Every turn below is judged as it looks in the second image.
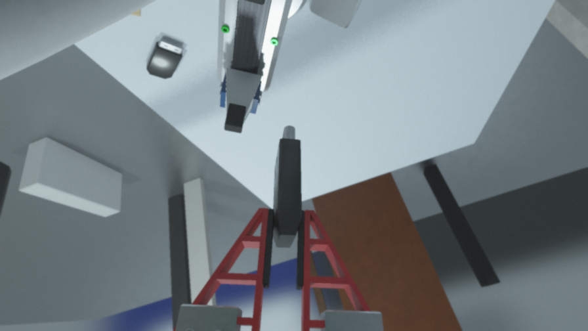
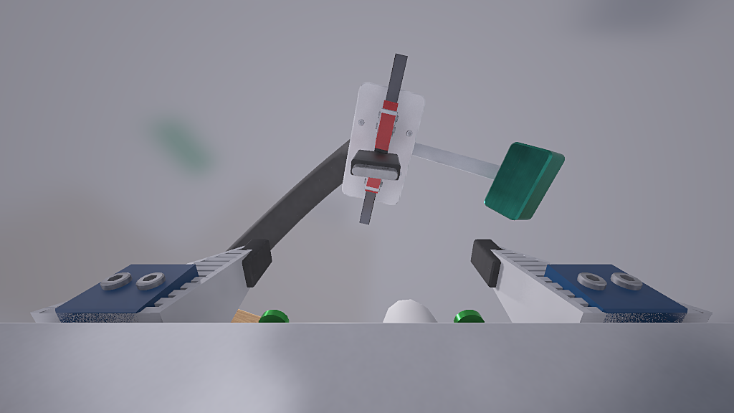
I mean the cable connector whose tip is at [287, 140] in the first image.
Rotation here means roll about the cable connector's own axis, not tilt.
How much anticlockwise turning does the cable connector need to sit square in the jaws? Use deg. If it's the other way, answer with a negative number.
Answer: -5.7

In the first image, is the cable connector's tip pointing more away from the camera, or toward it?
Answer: away
